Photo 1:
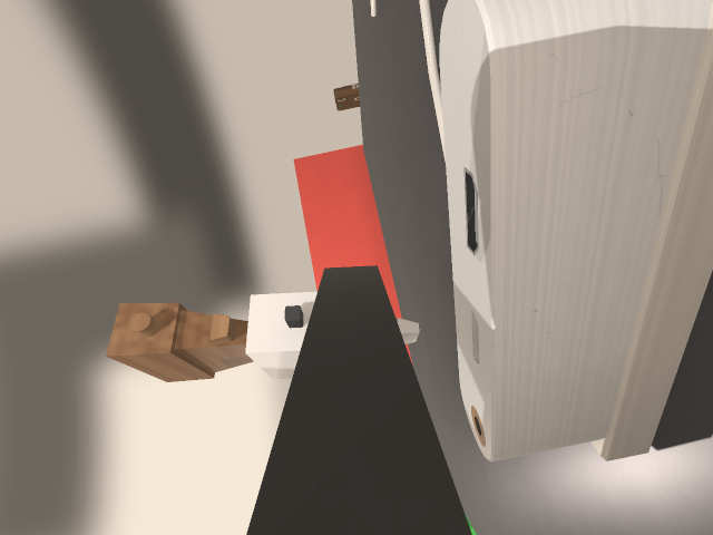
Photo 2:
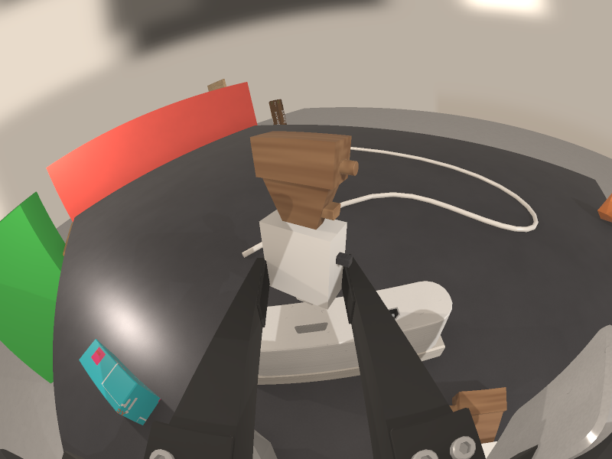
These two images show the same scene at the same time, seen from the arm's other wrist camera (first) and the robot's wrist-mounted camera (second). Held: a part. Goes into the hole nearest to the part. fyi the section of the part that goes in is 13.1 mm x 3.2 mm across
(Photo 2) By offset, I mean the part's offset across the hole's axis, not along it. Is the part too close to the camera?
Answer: No.
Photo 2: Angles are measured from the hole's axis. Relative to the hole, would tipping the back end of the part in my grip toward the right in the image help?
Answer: No
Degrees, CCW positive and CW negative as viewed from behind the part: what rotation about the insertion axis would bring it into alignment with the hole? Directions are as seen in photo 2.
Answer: 31.9°
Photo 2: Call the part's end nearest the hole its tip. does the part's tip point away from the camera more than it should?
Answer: no
